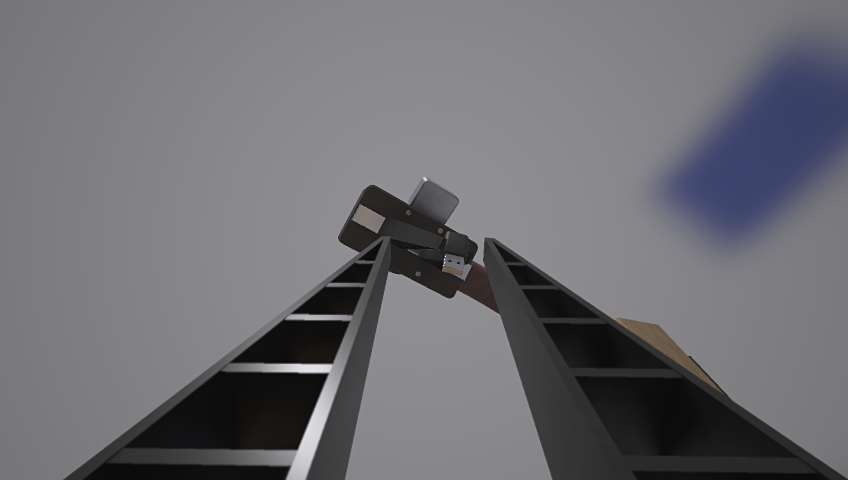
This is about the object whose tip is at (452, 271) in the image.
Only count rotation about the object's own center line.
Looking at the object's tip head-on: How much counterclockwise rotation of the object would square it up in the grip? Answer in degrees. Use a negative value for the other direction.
-21

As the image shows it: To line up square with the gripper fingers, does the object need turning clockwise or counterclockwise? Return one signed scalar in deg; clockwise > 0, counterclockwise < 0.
21

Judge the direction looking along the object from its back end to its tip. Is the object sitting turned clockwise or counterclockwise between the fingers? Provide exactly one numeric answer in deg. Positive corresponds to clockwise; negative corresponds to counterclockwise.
21
